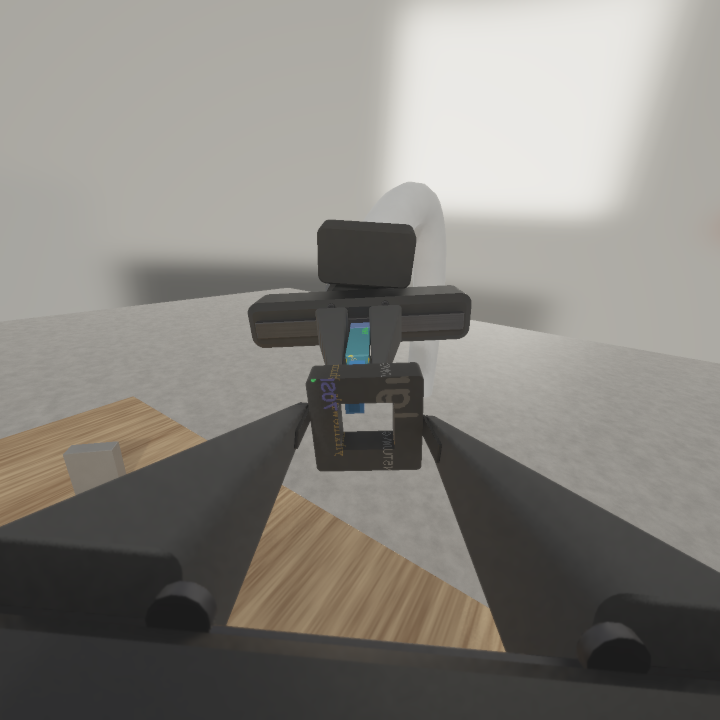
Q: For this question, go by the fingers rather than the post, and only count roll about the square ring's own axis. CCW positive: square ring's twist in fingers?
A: +9°
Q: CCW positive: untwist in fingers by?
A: -9°
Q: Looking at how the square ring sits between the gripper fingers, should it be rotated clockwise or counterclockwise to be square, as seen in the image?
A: Clockwise
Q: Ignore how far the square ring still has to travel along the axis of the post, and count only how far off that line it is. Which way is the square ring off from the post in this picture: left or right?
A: right
